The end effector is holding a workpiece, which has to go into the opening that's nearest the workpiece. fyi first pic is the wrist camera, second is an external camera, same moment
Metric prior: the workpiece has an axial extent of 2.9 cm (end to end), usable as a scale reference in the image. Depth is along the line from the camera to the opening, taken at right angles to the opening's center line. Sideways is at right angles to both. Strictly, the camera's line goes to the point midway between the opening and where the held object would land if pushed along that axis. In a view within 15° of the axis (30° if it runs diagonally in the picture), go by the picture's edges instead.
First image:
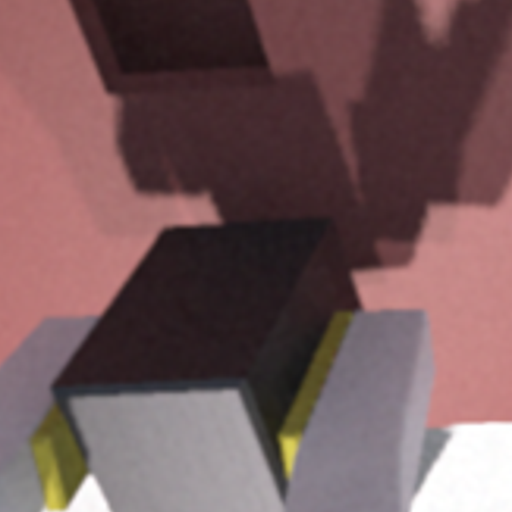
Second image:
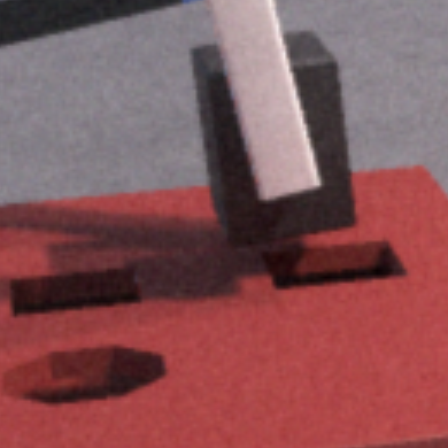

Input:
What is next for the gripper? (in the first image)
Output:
Tilt the workpiece's rear end 4 degrees right, pivoting on its leading end. Twist it 2 degrees clockwise, as seen from its rear end. Shift the workpiece 0.8 mm left and 8.9 mm away from the camera. Then slide it straight in.
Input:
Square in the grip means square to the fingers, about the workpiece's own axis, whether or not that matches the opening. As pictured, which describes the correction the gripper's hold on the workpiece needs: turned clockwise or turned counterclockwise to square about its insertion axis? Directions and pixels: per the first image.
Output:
It needs to be turned clockwise.
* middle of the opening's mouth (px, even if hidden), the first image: x=265, y=293
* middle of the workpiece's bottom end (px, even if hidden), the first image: x=275, y=286
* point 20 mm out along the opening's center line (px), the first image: x=213, y=408
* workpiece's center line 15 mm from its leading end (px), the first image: x=228, y=369
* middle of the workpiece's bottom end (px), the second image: x=284, y=220
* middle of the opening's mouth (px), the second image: x=333, y=264
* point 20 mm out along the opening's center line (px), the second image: x=325, y=148
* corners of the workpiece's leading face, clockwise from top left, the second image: x=218, y=212, x=330, y=194, x=351, y=227, x=234, y=247
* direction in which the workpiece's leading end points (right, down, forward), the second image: [0.07, 0.94, 0.34]
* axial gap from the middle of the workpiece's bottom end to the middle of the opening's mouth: 6.9 mm
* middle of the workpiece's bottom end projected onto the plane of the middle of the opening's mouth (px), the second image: x=286, y=259
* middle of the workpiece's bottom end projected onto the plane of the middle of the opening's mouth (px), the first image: x=292, y=249
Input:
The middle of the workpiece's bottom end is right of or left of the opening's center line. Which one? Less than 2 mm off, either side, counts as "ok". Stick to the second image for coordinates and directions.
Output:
left
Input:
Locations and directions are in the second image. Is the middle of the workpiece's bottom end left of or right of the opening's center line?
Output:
left
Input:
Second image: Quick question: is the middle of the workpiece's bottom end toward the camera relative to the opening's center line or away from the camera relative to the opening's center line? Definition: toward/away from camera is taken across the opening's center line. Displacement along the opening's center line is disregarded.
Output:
away
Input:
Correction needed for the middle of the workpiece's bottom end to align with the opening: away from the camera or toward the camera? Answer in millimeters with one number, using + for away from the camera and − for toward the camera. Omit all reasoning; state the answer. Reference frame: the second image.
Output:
-4.6
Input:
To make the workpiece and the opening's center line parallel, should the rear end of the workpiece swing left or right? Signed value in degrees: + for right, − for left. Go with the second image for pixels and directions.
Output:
3
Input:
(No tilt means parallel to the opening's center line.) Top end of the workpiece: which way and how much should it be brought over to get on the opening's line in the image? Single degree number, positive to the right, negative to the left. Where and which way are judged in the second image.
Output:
3°
